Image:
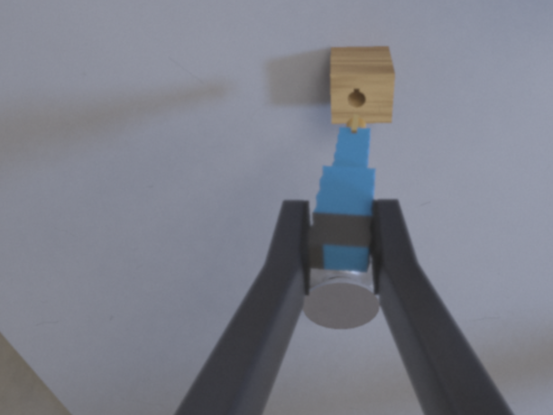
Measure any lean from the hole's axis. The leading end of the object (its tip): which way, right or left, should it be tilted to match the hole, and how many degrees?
Left, 6°

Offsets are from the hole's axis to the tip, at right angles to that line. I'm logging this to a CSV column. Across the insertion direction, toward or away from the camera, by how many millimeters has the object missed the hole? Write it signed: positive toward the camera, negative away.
3.1

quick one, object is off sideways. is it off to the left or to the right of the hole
to the left

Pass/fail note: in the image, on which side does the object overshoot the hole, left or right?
Left
